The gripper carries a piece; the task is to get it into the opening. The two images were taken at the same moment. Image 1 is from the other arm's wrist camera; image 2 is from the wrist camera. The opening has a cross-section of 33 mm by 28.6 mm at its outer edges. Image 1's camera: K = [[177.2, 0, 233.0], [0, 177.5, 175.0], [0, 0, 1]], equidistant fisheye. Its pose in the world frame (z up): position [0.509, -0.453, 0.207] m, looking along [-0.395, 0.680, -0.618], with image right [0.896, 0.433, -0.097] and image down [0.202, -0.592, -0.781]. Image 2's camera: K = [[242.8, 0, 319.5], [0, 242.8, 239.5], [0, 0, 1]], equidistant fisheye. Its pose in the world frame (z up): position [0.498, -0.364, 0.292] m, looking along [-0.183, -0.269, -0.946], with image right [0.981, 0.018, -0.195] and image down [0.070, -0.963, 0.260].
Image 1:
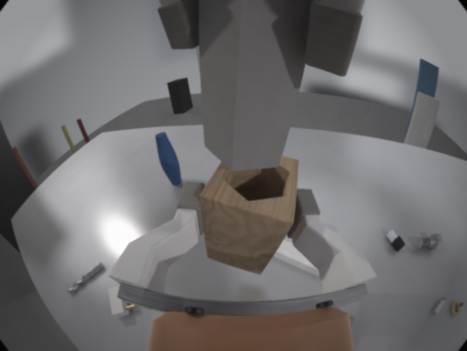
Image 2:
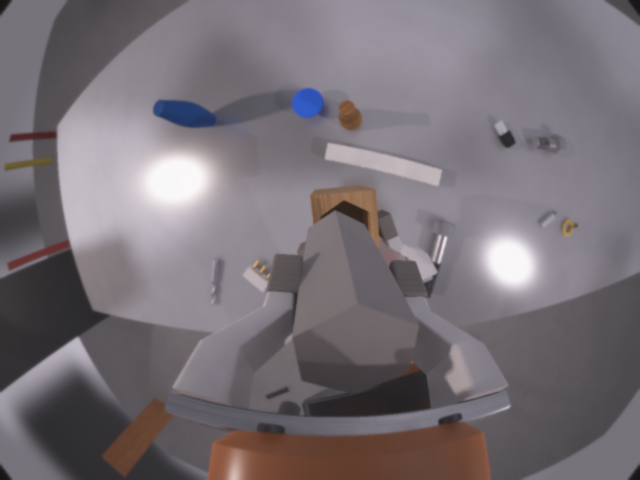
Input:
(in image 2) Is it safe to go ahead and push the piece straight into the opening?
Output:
Not yet. Swing the piece's back end 6° up in the image, pivoting on its tip. Shift the piece 5.9 mm right and 3.1 mm up in the image. Then guide it straight in.

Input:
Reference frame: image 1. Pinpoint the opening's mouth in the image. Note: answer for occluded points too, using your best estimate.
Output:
[257, 174]

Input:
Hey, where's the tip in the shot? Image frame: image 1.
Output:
[246, 143]

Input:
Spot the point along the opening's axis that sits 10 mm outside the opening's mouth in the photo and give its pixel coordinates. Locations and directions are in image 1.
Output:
[261, 156]

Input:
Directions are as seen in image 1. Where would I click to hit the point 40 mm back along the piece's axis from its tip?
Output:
[258, 33]

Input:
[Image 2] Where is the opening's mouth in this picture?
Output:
[346, 228]

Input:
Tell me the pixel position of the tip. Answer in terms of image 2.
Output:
[337, 241]

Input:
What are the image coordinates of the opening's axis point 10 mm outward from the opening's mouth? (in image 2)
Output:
[347, 232]

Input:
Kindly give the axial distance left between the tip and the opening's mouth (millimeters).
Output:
16.2 mm

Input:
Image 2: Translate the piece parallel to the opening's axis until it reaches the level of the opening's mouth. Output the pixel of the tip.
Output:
[335, 234]

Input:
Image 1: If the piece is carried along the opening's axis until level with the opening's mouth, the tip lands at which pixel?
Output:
[242, 174]

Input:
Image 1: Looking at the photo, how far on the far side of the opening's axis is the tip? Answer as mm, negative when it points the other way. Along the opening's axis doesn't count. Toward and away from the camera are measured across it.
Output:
-1.6

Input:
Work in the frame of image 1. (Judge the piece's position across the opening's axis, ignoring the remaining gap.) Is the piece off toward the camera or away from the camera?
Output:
toward the camera
